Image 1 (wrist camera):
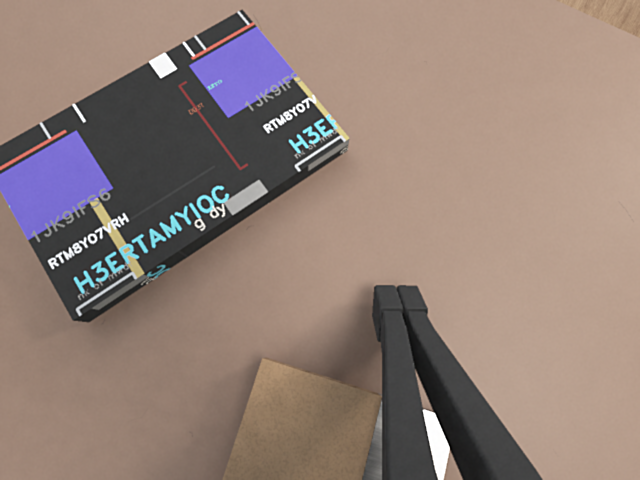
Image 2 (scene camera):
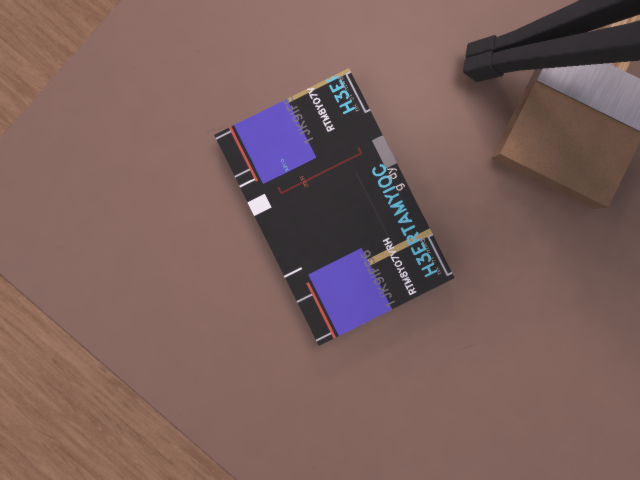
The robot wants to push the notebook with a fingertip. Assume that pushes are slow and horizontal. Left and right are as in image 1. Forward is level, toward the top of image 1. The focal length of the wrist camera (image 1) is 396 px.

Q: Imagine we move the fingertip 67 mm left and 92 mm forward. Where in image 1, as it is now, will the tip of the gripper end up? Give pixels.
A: (237, 97)

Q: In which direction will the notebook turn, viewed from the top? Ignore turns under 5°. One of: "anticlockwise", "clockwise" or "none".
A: anticlockwise

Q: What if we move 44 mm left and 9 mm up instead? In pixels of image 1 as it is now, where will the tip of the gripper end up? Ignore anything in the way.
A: (281, 298)

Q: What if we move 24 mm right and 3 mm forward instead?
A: (455, 294)

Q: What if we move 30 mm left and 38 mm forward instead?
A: (317, 210)

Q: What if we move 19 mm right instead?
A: (441, 301)
